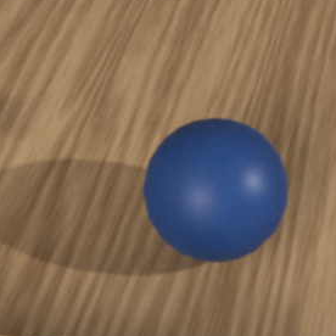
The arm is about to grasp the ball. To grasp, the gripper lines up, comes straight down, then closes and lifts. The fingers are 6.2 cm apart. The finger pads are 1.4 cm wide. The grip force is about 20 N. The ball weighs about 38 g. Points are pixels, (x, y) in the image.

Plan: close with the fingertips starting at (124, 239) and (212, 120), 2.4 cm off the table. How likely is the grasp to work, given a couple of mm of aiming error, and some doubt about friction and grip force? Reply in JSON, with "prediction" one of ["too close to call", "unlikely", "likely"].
{"prediction": "too close to call"}
